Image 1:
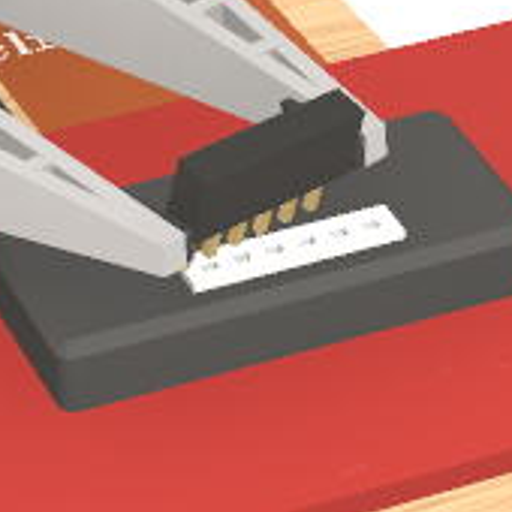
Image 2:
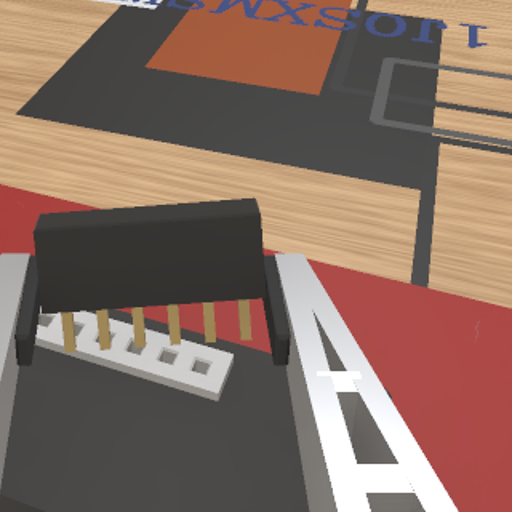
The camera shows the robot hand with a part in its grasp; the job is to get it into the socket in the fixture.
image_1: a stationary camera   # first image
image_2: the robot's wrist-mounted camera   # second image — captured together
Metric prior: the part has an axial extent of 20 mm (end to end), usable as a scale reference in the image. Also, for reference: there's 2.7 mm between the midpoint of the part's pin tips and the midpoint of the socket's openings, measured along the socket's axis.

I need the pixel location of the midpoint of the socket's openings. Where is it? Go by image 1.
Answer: (290, 243)

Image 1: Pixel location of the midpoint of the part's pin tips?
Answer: (246, 236)

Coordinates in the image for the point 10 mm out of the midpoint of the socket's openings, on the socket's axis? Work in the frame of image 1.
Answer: (287, 185)

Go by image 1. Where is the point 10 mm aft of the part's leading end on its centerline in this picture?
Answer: (260, 184)

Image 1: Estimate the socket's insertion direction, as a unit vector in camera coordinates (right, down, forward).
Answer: [0.02, 0.88, 0.47]

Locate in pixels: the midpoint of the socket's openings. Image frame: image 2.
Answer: (119, 341)

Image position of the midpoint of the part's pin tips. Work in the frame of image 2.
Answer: (158, 343)

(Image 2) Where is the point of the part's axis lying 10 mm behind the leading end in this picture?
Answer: (152, 278)

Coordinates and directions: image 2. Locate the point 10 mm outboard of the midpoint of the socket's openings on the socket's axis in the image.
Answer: (118, 289)

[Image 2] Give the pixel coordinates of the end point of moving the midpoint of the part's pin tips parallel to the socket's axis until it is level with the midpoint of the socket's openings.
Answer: (158, 357)

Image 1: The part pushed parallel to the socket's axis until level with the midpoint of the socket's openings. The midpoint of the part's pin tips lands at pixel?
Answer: (247, 251)

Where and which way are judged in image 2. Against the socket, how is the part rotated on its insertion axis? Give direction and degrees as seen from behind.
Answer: Anticlockwise 21°

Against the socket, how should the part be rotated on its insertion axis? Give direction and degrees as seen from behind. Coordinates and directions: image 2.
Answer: Clockwise 21°

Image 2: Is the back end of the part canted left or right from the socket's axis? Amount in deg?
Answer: 4° left

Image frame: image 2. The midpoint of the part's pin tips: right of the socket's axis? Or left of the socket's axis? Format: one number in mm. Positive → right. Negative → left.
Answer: 5.6

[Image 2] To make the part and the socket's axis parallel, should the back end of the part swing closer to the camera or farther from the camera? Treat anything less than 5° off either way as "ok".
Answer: Closer

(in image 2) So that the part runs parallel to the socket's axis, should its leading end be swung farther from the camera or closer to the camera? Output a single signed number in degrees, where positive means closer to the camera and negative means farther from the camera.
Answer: -15

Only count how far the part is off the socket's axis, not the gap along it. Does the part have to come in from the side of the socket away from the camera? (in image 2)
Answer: No

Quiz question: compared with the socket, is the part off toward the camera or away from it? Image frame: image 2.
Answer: Toward it
